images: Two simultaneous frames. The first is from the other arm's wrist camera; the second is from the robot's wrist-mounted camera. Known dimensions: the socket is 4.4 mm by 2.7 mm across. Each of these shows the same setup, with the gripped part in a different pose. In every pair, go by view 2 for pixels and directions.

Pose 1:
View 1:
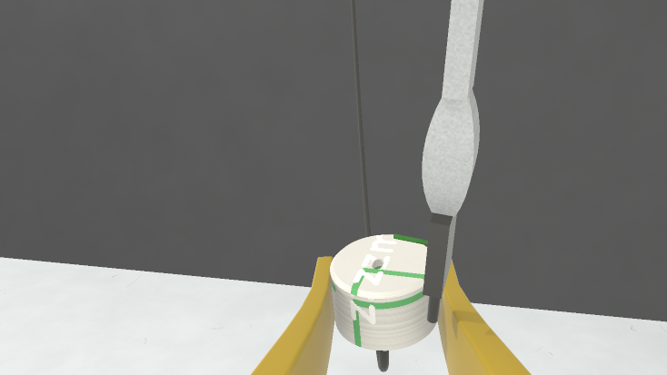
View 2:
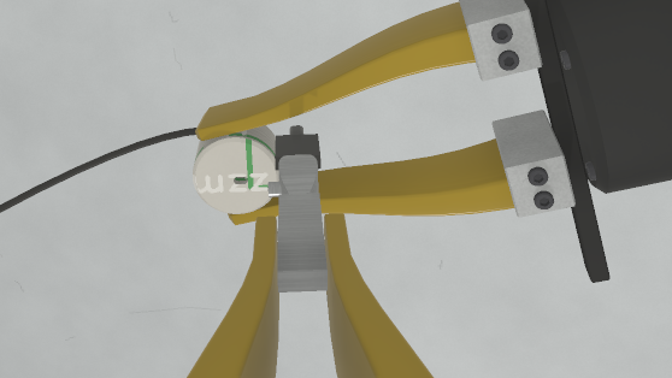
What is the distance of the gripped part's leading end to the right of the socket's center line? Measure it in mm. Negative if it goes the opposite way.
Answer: 16.4

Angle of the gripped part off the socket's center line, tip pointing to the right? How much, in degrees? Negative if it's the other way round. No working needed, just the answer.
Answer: 1
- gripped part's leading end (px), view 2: x=296, y=129
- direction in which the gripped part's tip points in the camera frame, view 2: [-0.02, -0.21, 0.98]
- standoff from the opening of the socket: 0.8 mm

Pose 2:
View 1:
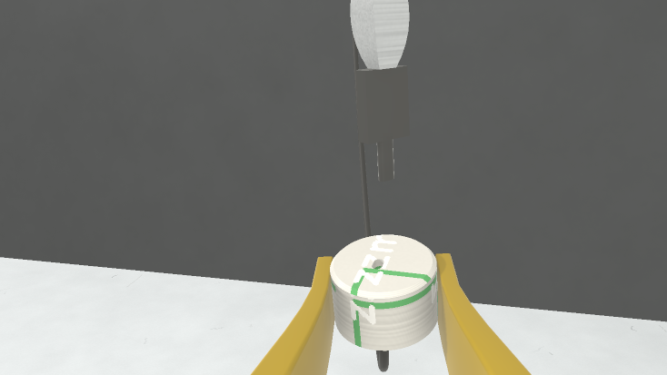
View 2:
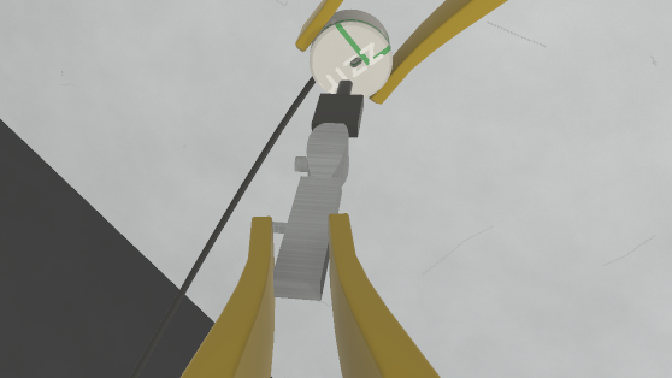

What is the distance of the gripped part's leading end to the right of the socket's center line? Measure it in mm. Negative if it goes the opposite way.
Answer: -3.2

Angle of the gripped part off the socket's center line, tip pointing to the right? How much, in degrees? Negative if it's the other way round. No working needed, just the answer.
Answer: 6
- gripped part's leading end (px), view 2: x=345, y=83
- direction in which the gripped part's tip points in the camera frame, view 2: [0.16, -0.40, 0.90]
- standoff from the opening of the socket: 22.9 mm
